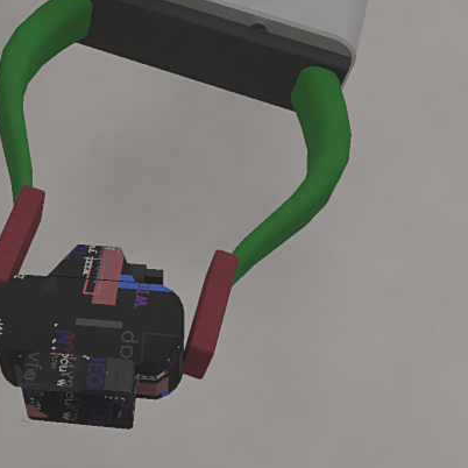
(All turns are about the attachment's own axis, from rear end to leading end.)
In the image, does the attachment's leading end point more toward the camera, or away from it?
Toward
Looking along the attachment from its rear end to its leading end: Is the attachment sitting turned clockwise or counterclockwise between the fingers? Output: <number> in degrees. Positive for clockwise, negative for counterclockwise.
11.0
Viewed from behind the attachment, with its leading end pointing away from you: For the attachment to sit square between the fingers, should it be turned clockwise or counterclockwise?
Counterclockwise
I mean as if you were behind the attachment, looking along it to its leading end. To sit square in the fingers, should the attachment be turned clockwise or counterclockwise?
Counterclockwise
